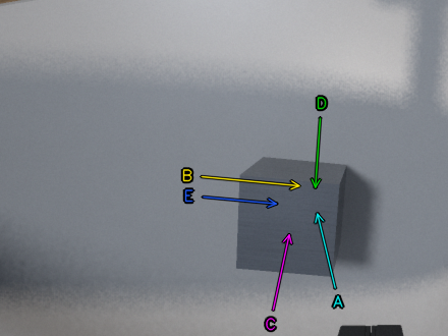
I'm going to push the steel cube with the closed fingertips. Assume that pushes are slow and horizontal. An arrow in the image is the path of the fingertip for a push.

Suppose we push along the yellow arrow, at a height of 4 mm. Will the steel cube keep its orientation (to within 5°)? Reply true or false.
false

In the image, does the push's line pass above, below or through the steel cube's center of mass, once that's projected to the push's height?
Above it

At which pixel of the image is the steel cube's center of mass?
(295, 212)

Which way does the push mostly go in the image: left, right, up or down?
right

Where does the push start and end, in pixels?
From (201, 176) to (299, 185)
